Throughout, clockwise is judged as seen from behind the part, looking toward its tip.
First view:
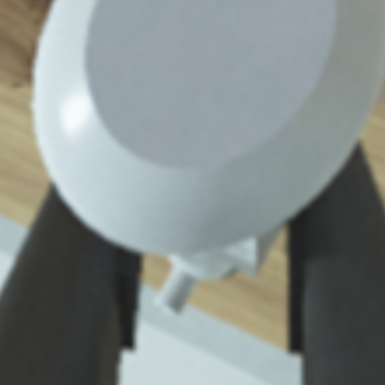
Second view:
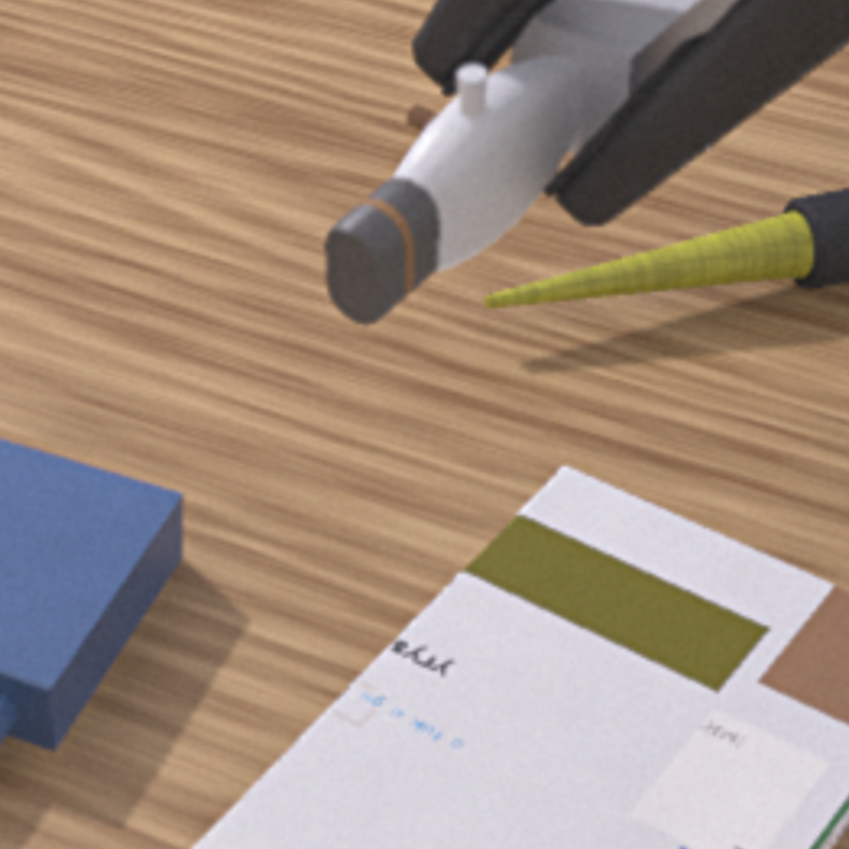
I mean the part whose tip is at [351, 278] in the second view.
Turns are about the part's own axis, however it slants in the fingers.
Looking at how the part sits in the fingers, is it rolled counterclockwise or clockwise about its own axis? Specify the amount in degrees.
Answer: clockwise, 28°
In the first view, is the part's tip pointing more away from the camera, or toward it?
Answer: away
